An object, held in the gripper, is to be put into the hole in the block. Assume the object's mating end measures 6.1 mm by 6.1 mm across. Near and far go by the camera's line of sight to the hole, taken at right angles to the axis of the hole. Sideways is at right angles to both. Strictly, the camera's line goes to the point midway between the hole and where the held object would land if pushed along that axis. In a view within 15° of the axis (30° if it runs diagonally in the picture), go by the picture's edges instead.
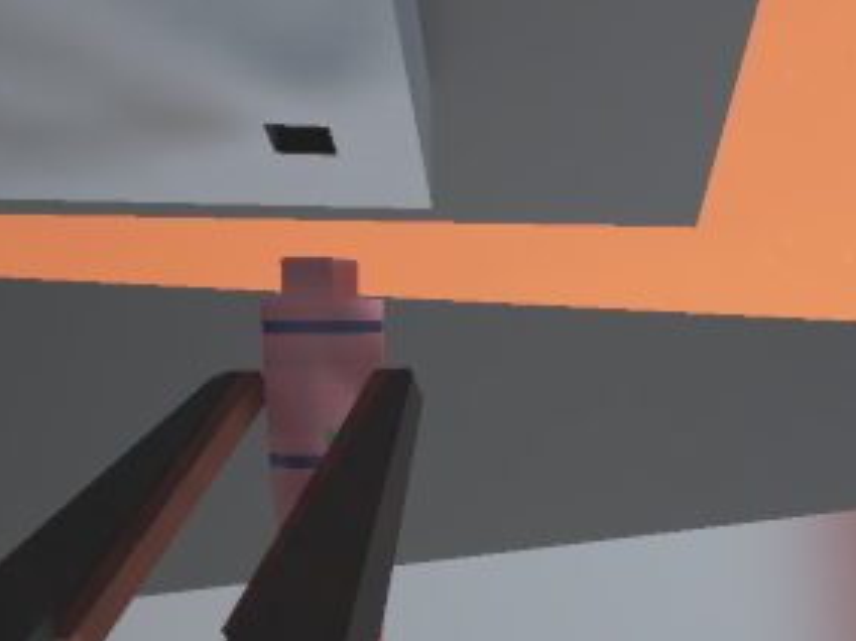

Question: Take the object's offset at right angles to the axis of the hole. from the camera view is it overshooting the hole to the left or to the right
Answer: to the right
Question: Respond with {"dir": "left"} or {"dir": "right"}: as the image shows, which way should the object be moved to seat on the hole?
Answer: {"dir": "left"}
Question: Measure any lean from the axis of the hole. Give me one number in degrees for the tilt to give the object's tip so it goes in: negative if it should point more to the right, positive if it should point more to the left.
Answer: -3.0°
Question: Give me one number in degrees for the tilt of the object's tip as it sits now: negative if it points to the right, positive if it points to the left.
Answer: +3.0°
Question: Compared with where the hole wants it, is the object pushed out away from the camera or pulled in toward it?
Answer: Pulled in
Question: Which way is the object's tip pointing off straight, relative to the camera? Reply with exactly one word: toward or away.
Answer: toward
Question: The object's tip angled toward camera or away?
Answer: toward
